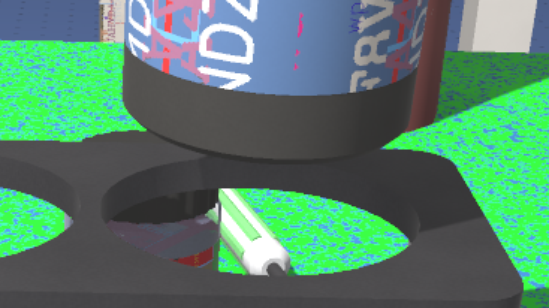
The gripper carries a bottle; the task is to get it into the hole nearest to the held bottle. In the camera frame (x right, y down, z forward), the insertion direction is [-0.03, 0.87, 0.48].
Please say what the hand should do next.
Swing the bottle's tail end 3° away from the camera, pivoting on its lower end. Move the bottle 3.6 mm toward the camera. Then slide it straight in.
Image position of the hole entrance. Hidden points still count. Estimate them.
(259, 210)
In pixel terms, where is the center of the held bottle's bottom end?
(264, 112)
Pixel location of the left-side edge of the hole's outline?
(101, 201)
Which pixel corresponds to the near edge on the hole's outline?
(254, 274)
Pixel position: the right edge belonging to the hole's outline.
(419, 220)
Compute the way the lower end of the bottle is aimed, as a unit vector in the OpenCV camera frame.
[-0.05, 0.85, 0.53]
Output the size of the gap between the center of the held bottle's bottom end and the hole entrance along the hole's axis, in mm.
21.5 mm
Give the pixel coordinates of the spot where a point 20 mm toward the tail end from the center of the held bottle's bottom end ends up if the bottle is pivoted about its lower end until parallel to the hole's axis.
(271, 19)
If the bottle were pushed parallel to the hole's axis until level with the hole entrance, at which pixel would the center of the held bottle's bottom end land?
(258, 204)
